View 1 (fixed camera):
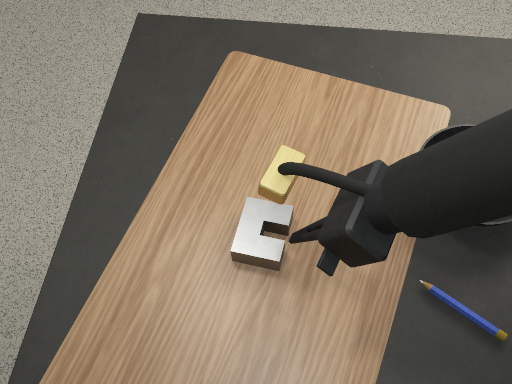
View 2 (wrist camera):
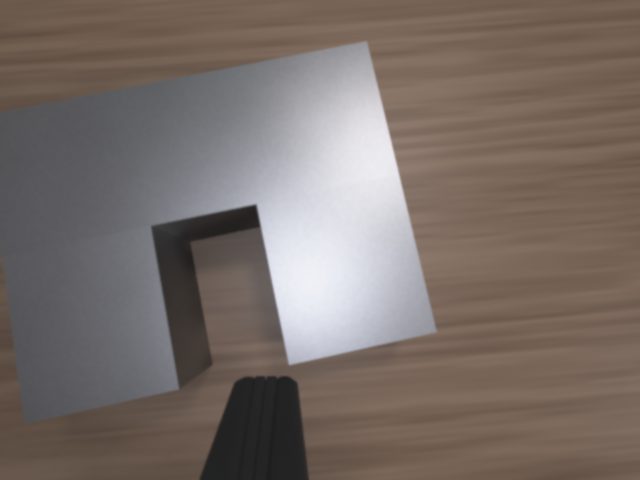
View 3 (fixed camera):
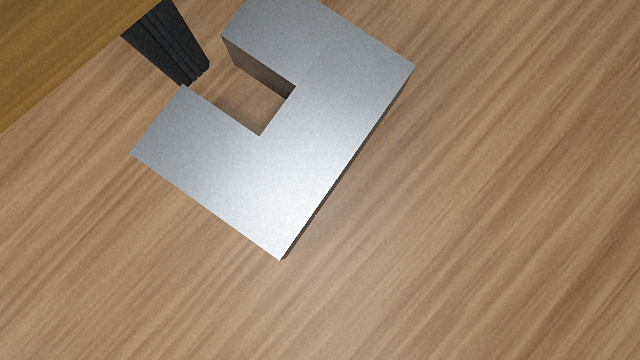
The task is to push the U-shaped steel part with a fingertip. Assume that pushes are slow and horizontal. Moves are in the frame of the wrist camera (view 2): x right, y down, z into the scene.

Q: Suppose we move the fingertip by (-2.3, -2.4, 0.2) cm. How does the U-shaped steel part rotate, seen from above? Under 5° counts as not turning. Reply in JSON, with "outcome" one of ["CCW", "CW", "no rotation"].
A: {"outcome": "CW"}

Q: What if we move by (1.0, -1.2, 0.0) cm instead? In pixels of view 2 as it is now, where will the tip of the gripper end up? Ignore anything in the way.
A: (309, 331)

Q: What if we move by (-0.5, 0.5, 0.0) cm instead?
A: (243, 403)
